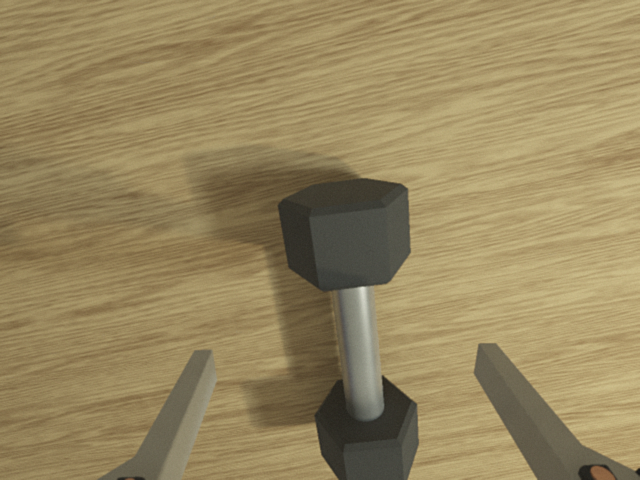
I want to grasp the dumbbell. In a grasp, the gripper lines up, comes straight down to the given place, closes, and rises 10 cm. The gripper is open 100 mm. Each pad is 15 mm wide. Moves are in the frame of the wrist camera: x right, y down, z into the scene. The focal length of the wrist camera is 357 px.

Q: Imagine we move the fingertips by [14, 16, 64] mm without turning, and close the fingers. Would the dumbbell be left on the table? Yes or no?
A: Yes

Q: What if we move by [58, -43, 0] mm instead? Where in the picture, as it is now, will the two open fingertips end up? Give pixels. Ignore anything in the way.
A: [366, 253] and [626, 248]

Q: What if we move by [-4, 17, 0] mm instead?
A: [205, 408] and [466, 402]

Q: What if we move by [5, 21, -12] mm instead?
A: [217, 437] and [503, 430]

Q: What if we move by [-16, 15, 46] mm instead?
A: [210, 363] and [405, 359]

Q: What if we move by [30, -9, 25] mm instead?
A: [298, 326] and [519, 321]

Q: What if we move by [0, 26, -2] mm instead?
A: [213, 434] and [477, 428]

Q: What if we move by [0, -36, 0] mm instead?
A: [214, 271] and [475, 265]
